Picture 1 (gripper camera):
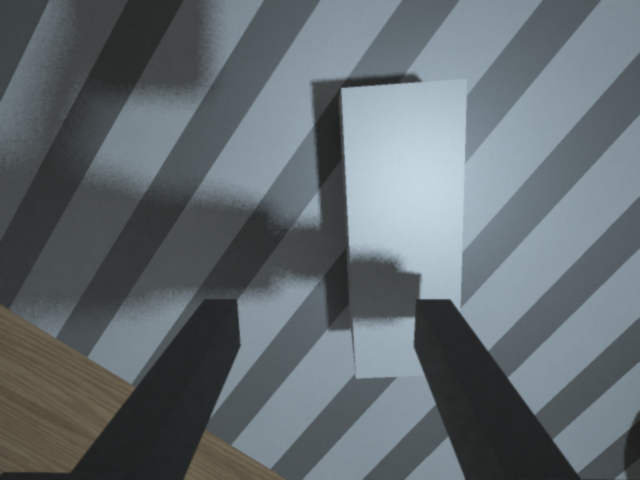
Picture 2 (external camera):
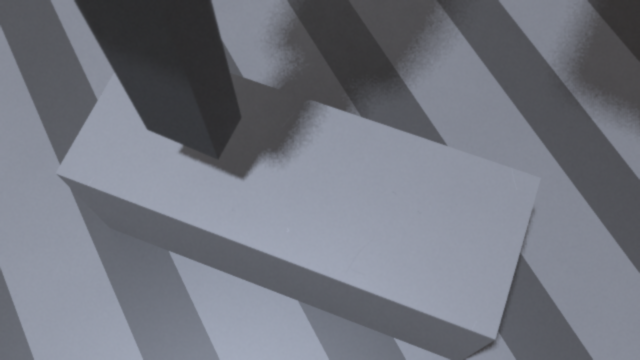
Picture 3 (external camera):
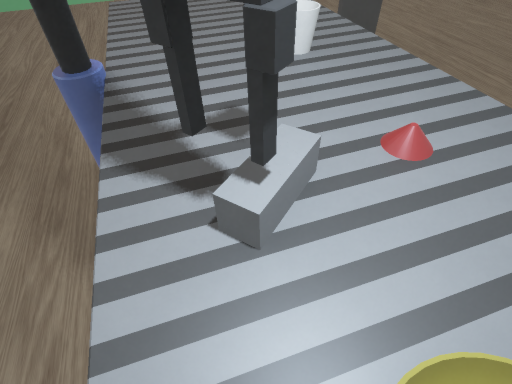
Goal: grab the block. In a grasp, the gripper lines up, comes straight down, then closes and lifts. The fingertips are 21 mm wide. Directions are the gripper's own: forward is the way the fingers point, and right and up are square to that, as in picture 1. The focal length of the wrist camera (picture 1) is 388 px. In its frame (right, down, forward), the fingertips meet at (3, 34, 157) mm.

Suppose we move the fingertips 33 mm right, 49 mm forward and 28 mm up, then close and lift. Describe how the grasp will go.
It's held firmly, and lifts cleanly.

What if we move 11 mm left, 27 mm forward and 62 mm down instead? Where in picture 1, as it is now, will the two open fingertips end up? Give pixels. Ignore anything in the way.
(237, 408) and (375, 409)

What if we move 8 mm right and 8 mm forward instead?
(261, 314) and (429, 314)
